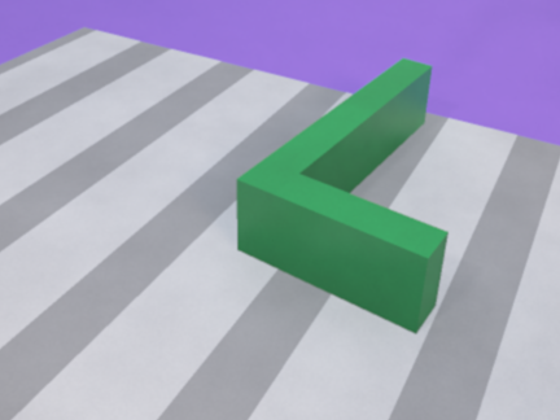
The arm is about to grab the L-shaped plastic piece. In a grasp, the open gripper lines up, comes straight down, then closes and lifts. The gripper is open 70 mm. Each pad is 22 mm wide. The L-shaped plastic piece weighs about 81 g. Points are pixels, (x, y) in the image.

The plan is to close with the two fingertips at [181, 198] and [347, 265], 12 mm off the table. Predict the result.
A finger hits the L-shaped plastic piece on the way in.
